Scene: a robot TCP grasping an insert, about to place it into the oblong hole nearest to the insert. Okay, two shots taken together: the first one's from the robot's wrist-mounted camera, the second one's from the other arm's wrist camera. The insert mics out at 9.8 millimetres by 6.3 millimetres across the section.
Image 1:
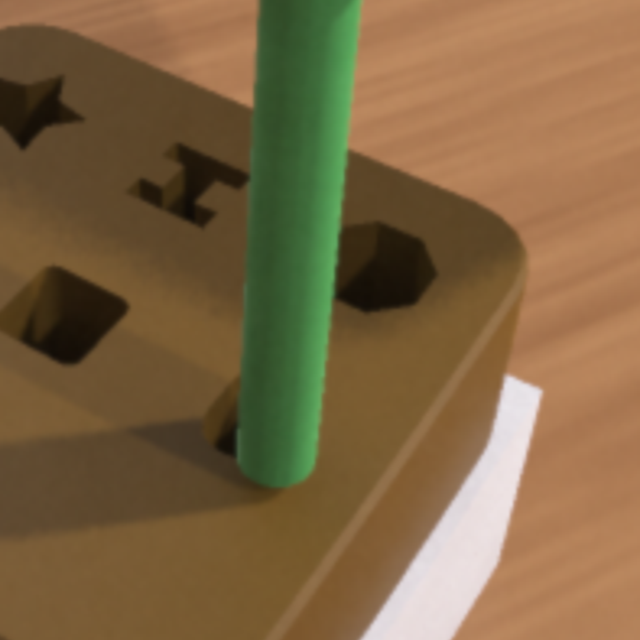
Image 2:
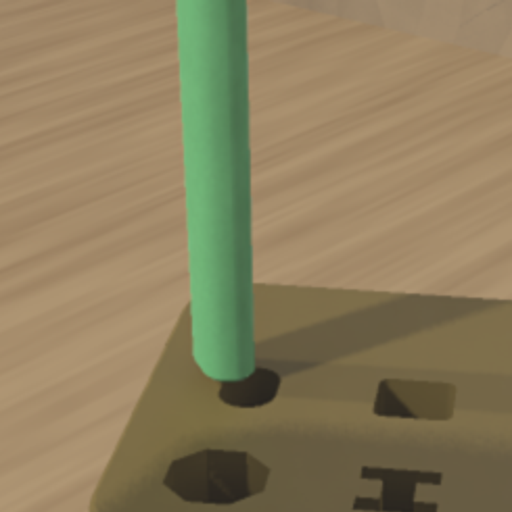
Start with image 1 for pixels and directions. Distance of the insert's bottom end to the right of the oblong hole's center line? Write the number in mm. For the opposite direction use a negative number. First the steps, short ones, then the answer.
Lower end at (276, 444), oblong hole at (255, 412)
Gap along the axis ≈ 1.1 mm
Pushed straight in, it lands at (275, 452)
Its miss has a component of 23.1 px right
Scale that way ≈ 12.09 px/mm
Offset = 23.1 / 12.09 = 1.9 mm
Answer: 1.9
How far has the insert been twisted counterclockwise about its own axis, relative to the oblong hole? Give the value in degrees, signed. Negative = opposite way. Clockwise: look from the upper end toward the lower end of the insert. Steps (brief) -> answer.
Across its lower end, its midline runs from (245, 443) to (307, 446)
Matched to the oblong hole, that would run from (250, 431) to (302, 457)
So it's rolled about 30° counterclockwise
Answer: 30
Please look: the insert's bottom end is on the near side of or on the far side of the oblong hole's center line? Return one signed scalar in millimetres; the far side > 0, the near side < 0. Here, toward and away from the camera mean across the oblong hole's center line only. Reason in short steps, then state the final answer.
Image 1: lower end at (276, 444), oblong hole at (255, 412)
Image 2: lower end at (224, 366), oblong hole at (249, 387)
Let g be the gap along the axis, d the offset away from image 1's camera, and s the offset to the right in image 1
s ≈ 1.9 mm
In image 1 it looks -2.6 mm out along the axis: 0.63 g + 0.77 d - 0.01 s = -2.6
In image 2 it looks 2.6 mm out along the axis: 0.88 g - 0.45 d - 0.14 s = 2.6
Solving: g = 1.1 mm, d = -4.2 mm
Answer: -4.2
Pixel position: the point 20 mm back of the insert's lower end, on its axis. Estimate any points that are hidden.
(288, 275)
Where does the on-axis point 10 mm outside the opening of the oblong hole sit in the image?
(259, 333)
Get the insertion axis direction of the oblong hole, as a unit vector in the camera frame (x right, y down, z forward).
[-0.07, 0.82, 0.57]
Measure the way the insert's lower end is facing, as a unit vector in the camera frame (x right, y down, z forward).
[-0.07, 0.82, 0.57]
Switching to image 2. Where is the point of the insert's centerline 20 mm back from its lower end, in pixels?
(218, 210)
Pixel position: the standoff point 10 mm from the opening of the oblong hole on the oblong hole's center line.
(248, 311)
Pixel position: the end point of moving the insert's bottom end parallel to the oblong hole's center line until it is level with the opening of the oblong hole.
(224, 374)
